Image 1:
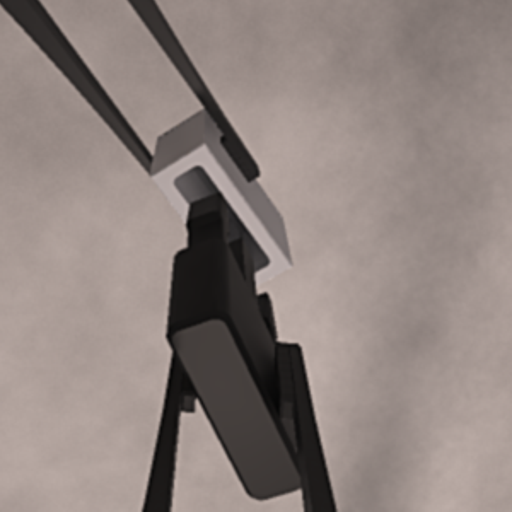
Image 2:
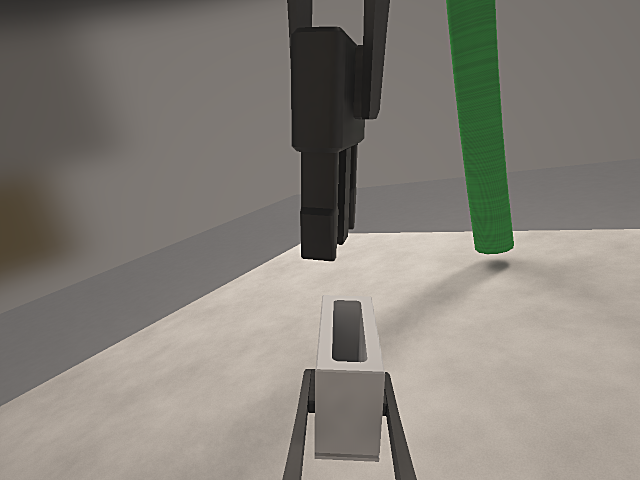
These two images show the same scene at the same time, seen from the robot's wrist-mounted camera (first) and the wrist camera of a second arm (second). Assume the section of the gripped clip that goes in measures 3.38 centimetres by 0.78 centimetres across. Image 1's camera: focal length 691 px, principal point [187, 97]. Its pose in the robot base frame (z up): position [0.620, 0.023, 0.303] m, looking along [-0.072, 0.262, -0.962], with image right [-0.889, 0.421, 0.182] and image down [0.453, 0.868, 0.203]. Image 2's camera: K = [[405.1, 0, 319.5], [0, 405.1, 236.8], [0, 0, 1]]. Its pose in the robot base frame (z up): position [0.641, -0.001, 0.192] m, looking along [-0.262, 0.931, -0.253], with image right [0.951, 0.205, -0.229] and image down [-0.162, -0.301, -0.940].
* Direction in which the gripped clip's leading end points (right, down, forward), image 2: [-0.01, 0.96, 0.29]
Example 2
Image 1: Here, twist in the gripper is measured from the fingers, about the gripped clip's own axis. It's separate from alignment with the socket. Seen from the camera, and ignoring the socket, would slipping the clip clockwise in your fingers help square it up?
Yes
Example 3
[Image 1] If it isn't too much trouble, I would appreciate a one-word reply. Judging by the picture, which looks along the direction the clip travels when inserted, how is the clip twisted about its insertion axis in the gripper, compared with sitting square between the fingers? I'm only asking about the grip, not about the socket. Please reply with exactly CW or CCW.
CCW
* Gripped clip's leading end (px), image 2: [331, 240]
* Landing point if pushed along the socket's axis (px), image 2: [329, 336]
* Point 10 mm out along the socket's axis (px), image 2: [349, 295]
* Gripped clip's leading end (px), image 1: [231, 254]
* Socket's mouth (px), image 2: [348, 326]
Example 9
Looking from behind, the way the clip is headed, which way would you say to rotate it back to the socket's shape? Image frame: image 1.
Counterclockwise.
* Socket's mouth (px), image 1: [222, 222]
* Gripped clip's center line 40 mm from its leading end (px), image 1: [238, 383]
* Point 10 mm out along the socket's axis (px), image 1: [223, 242]
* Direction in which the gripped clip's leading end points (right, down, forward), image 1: [0.03, -0.32, 0.95]
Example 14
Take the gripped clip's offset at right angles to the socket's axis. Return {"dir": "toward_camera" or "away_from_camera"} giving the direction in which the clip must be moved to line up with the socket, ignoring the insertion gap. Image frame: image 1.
{"dir": "away_from_camera"}
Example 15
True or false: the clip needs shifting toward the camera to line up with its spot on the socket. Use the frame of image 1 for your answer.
False
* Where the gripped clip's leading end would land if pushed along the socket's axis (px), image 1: [228, 196]
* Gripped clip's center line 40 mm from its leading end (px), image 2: [334, 75]
